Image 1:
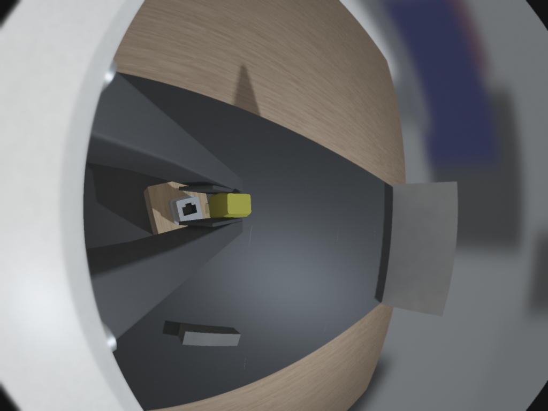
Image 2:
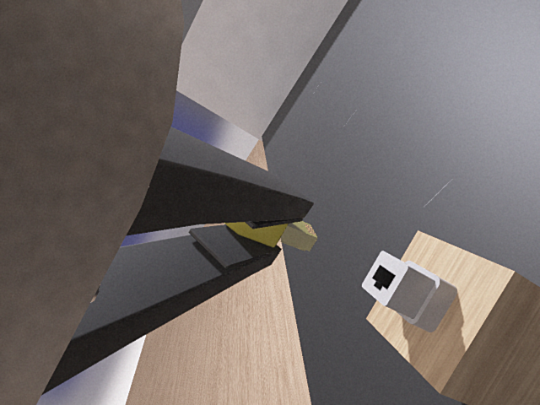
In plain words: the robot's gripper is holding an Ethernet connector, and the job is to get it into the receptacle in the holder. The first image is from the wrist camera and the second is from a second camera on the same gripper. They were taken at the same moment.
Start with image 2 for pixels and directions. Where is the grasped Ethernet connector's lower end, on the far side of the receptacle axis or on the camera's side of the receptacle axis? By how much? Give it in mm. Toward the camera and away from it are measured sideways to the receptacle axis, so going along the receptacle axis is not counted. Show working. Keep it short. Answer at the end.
Image 2: tip at [310, 237], receptacle at [383, 276]
Image 1: tip at [213, 208], receptacle at [189, 210]
Let g be the gap along the axis, d the offset away from image 2's camera, and s the offset downward in image 2
s ≈ -0.6 mm
In image 2 it looks 31.7 mm out along the axis: 0.77 g + 0.64 d = 31.7
In image 1 it looks 15.6 mm out along the axis: 0.28 g + 0.88 d - 0.38 s = 15.6
Solving: g = 36.2 mm, d = 5.9 mm
Answer: far side, 5.9 mm
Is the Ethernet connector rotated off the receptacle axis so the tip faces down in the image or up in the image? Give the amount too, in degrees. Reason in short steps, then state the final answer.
Tip at [310, 237]
10 mm back along its center line: [289, 229]
If it were straight, that would be at [290, 227]
The difference has a component of 2.2 px down in the image
At about 2.49 px/mm, that's 2.2 / 2.49 = 0.9 mm
Its back end leans asin(0.9 / 10) = 5° that way, so its tip points up in the image
Answer: up, 5°
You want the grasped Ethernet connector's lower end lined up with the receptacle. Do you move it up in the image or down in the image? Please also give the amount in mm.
down, 0.6 mm
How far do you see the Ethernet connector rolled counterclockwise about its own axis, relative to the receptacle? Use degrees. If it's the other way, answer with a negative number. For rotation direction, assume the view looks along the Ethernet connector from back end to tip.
-13
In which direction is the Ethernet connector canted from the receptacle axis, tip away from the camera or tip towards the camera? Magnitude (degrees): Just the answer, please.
towards, 1°
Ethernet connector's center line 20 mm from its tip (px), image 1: [225, 206]
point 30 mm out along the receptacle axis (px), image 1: [201, 210]
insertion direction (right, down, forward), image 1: [-0.64, 0.00, 0.76]
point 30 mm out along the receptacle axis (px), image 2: [328, 248]
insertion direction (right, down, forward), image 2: [0.84, 0.44, 0.32]
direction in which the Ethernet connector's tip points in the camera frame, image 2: [0.88, 0.37, 0.31]
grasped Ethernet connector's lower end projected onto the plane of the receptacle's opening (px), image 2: [375, 271]
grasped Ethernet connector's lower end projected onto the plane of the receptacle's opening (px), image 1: [196, 208]
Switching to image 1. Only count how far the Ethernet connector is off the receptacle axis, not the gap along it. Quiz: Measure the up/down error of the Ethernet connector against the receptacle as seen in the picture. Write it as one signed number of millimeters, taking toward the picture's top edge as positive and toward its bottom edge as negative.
+1.7 mm
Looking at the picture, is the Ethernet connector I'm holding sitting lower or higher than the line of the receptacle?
higher
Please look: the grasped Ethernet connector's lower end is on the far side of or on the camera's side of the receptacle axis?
far side
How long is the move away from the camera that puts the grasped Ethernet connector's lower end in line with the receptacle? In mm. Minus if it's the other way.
-5.7
